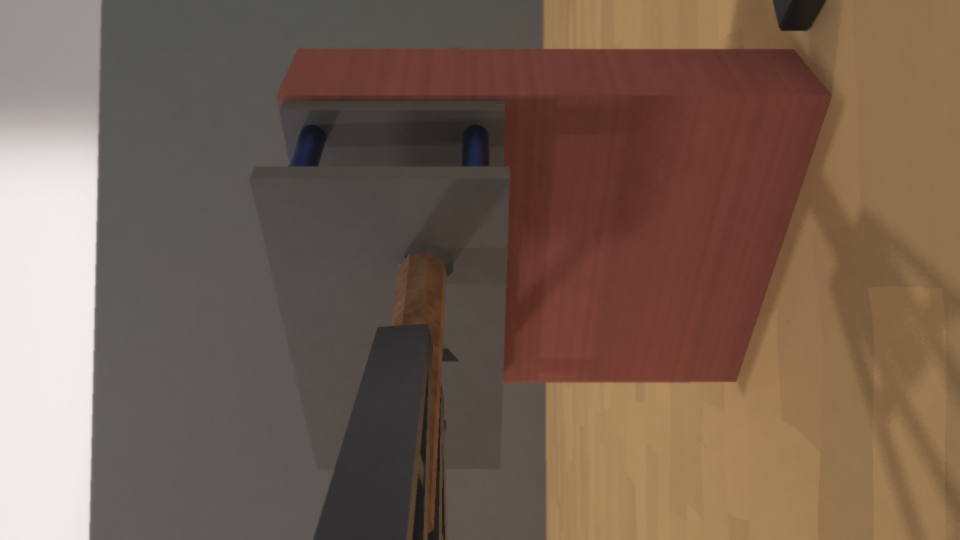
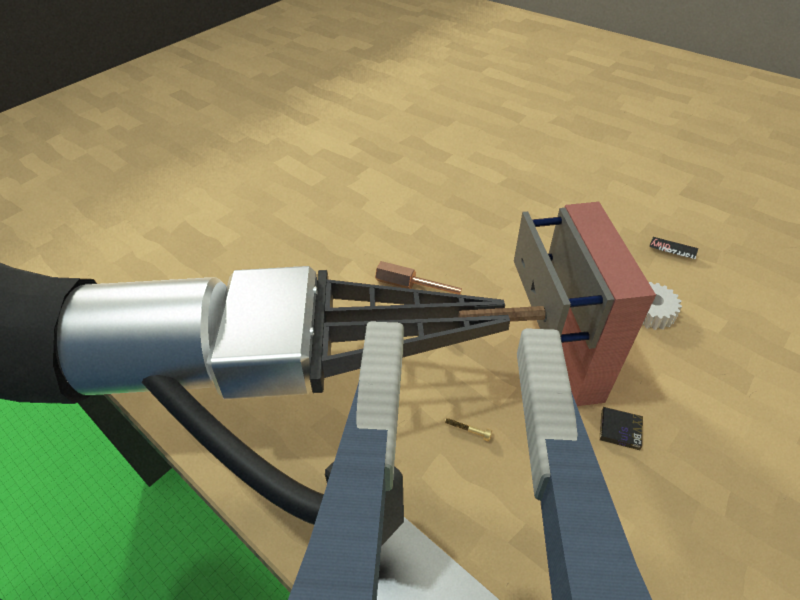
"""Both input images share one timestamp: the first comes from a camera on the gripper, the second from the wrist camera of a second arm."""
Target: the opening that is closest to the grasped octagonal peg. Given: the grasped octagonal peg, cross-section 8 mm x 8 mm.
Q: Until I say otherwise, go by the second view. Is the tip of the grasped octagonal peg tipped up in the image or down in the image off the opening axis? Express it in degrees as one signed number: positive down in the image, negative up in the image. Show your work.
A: Tip at [543, 312]
20 mm back along its center line: [509, 314]
If it were straight, that would be at [509, 316]
The difference has a component of 1.8 px up in the image
At about 1.73 px/mm, that's 1.8 / 1.73 = 1.0 mm
Its rear end leans asin(1.0 / 20) = 3° that way, so its tip points down in the image
Final answer: 3
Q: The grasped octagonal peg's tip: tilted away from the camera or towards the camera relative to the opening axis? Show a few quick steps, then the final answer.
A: If it were straight, the grasped octagonal peg would be seen about 72° from end-on
It's seen about 74° from end-on
Its rear end leans 74 - 72 = 2° away from the camera, so its tip points towards the camera
Final answer: towards
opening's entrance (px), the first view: [429, 263]
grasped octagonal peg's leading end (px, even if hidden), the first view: [422, 268]
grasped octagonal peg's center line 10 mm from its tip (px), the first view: [419, 309]
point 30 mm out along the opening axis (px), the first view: [419, 394]
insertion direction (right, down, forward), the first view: [-0.01, -0.64, 0.77]
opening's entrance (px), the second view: [544, 314]
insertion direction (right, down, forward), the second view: [0.99, -0.11, 0.05]
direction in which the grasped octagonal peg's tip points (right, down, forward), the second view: [1.00, -0.06, 0.02]
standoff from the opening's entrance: 0.4 mm
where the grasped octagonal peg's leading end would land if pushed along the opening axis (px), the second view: [544, 312]
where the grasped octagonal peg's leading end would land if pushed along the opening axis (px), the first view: [422, 266]
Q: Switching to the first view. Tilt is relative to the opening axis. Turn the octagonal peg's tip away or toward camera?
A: away
